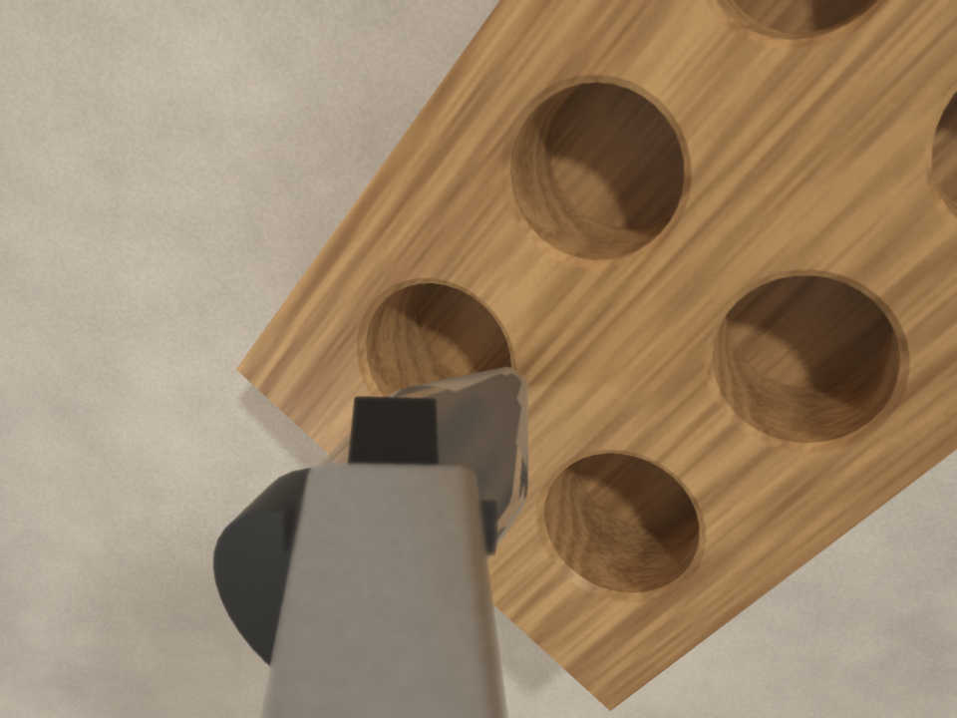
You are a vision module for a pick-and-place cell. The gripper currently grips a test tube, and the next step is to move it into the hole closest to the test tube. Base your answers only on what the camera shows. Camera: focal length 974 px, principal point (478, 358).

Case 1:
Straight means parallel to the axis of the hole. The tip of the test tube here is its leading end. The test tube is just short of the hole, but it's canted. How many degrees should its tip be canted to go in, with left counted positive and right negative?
+6°
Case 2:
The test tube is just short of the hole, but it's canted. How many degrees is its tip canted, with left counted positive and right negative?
-6°
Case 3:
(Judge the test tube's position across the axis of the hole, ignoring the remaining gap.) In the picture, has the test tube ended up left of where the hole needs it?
No
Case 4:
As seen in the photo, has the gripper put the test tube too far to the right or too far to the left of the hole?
It has put it too far to the right.
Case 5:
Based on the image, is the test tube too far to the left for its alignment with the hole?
No
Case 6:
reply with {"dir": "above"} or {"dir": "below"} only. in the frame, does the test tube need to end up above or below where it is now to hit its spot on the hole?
{"dir": "above"}
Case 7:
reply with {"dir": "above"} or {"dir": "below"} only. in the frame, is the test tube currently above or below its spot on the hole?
{"dir": "below"}
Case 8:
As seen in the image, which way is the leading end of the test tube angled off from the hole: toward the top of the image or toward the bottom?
top
